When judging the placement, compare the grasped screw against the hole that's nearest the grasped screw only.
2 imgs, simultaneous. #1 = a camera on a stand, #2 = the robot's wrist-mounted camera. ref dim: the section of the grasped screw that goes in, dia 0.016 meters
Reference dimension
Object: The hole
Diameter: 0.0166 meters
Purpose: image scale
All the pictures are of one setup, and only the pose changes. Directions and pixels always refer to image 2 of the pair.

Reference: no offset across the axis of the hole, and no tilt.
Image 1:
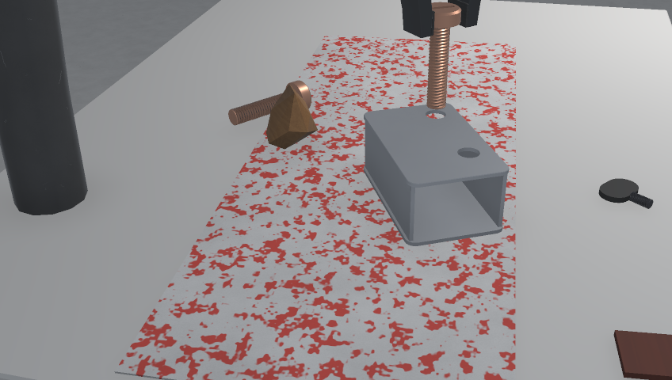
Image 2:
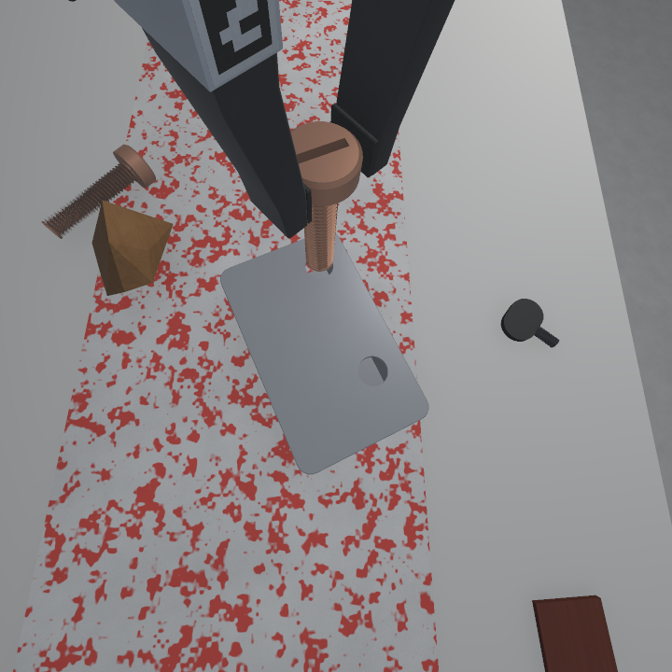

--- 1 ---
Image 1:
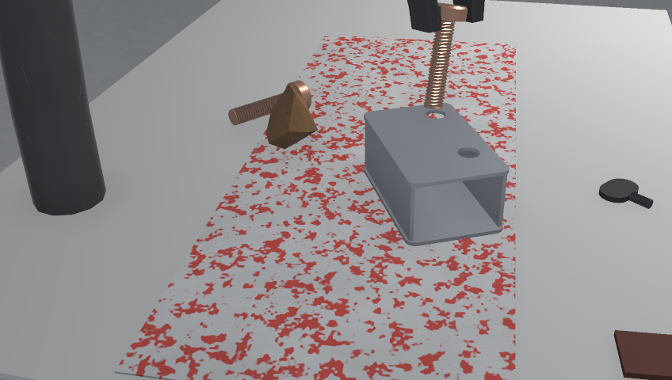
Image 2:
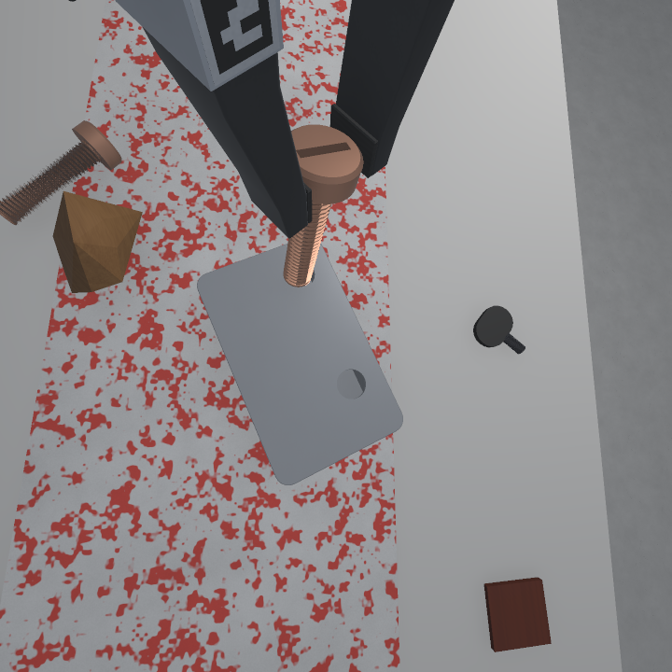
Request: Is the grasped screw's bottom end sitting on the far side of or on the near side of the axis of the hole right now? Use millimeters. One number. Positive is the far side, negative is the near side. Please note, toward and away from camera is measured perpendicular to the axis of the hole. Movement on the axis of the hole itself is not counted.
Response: -4

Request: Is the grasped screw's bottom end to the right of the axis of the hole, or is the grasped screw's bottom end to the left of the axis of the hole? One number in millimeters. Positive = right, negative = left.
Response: -2

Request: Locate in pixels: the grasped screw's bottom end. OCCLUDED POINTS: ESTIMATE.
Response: [297, 276]
